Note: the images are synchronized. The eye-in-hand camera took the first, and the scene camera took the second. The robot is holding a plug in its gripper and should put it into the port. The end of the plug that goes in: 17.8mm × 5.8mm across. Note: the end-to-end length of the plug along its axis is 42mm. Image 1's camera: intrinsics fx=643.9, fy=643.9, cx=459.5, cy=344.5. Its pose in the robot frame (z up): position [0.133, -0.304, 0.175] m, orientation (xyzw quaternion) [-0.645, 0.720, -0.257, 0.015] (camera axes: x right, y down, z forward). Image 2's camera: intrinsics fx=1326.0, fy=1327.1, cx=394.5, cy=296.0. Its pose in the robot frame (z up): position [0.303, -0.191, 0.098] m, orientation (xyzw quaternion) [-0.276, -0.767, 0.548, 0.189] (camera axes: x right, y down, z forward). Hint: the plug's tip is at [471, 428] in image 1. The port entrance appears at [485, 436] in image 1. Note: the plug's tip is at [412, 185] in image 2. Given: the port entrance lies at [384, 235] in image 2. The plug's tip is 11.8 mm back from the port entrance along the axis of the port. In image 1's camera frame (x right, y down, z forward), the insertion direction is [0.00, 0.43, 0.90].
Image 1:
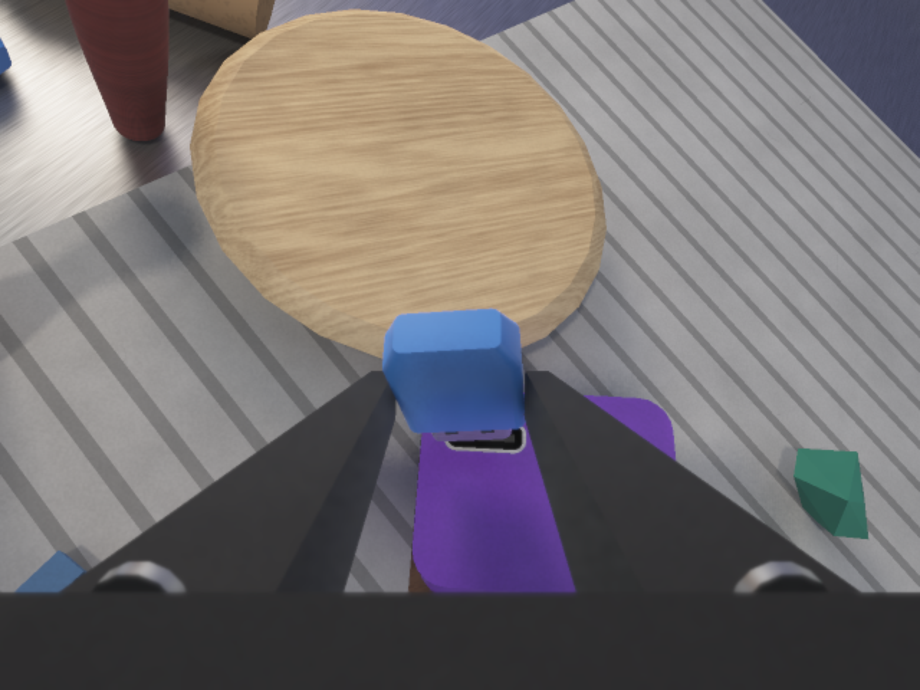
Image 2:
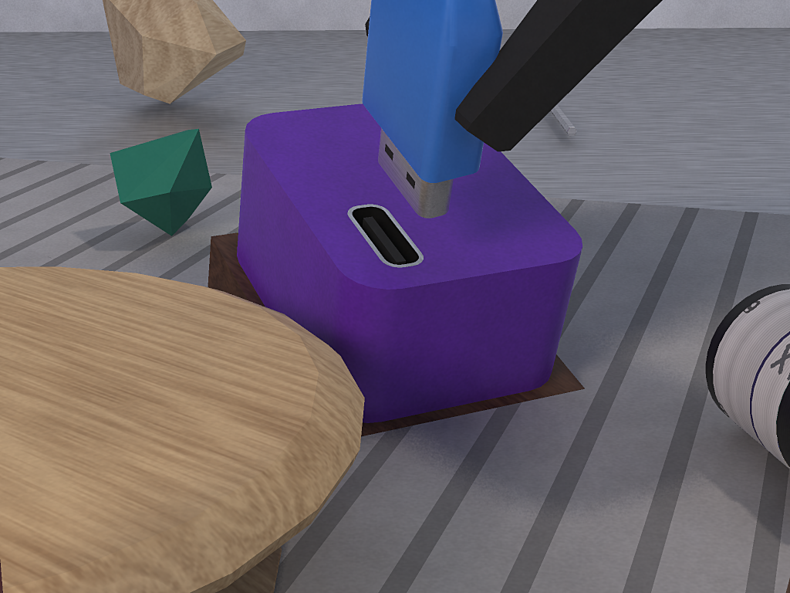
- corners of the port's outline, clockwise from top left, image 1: [448, 421], [522, 425], [522, 450], [446, 446]
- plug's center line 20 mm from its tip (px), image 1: [461, 388]
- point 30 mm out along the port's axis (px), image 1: [490, 391]
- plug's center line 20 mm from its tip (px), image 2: [425, 85]
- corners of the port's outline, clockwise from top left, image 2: [347, 209], [379, 205], [423, 261], [390, 266]
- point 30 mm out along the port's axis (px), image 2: [407, 78]
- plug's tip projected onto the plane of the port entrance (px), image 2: [403, 243]
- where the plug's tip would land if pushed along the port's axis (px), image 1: [471, 443]
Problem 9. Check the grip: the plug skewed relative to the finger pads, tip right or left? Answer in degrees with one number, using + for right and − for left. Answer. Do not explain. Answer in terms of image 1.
+7
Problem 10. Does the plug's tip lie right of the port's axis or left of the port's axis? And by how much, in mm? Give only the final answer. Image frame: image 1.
3 mm left
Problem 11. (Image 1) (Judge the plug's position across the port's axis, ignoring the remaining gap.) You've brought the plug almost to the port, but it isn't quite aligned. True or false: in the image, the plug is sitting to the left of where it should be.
True
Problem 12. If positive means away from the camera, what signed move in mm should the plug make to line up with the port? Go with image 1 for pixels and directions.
+2 mm
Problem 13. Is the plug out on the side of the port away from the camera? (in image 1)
No
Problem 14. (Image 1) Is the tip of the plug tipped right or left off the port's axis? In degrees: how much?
7° right
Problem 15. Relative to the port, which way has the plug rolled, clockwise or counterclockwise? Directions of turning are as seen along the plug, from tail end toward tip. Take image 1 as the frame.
counterclockwise
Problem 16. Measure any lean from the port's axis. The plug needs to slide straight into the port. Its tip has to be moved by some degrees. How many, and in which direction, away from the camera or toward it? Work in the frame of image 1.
5 degrees, away from the camera.
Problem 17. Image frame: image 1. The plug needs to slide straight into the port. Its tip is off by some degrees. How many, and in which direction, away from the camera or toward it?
5 degrees, toward the camera.
